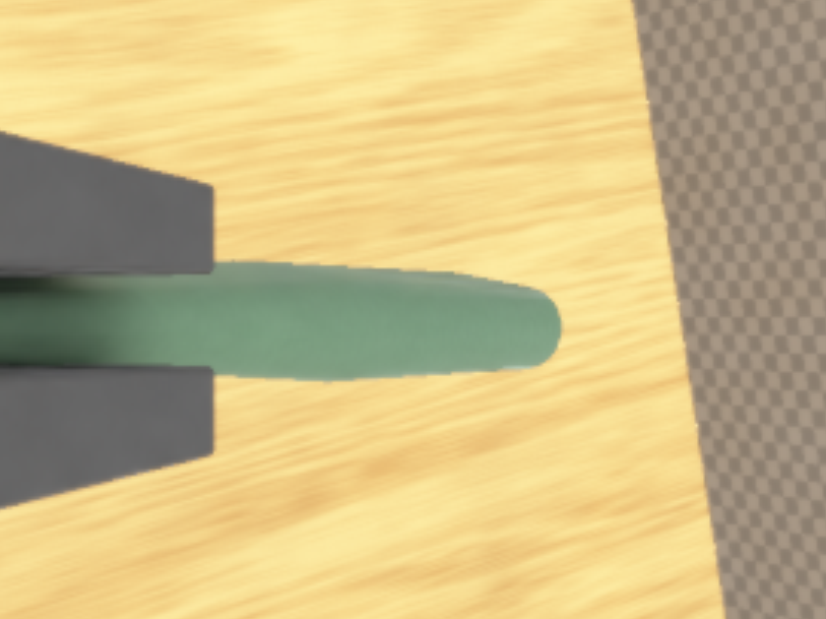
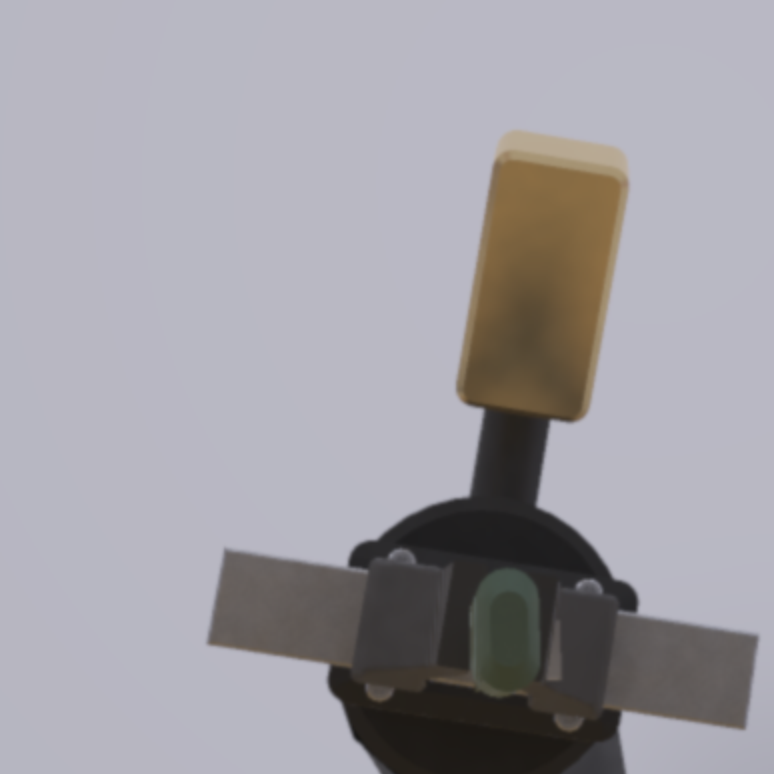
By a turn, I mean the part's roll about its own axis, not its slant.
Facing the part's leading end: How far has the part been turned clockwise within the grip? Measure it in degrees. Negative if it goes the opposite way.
-11

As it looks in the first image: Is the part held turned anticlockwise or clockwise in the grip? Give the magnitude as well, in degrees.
clockwise, 11°

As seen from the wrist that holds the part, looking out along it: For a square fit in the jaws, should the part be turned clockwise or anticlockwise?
anticlockwise

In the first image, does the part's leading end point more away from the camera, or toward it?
away

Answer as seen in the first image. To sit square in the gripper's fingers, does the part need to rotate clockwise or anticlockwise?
anticlockwise
